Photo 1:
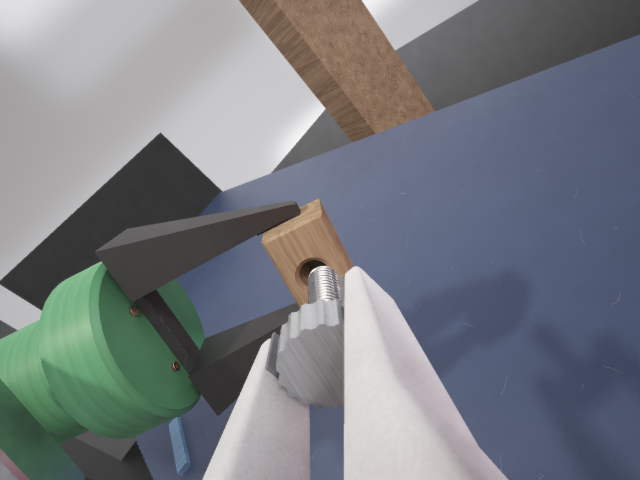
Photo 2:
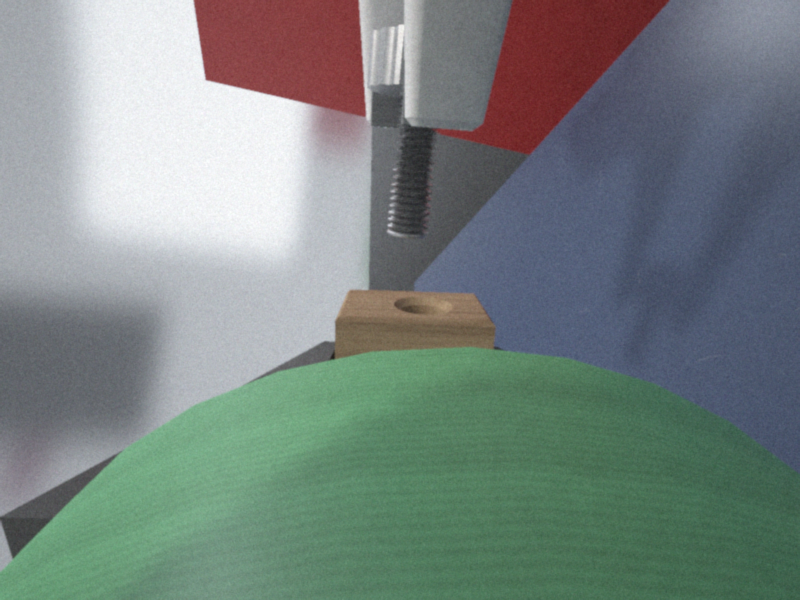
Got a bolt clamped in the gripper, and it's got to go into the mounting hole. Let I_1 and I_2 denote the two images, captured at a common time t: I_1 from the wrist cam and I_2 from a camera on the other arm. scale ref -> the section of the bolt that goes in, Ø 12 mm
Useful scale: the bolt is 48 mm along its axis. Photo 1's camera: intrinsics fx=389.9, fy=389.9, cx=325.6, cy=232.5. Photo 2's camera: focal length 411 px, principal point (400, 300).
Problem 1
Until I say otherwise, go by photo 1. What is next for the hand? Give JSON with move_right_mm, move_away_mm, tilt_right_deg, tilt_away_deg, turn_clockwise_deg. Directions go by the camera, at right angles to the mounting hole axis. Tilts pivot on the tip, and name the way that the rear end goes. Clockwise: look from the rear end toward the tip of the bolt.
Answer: {"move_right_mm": -3.3, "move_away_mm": 7.1, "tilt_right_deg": 1, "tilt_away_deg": -4, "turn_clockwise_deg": 0}
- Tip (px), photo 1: (323, 278)
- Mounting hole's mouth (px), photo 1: (314, 275)
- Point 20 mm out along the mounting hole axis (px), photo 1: (316, 297)
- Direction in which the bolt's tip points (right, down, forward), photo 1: [-0.04, -0.38, 0.92]
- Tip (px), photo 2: (407, 234)
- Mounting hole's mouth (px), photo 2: (423, 305)
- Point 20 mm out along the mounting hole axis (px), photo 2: (427, 236)
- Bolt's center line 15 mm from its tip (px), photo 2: (412, 181)
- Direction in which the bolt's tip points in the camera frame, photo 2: [-0.10, 0.94, 0.34]
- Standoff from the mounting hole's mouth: 19.5 mm
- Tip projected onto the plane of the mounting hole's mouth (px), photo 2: (404, 298)
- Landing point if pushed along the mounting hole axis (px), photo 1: (320, 259)
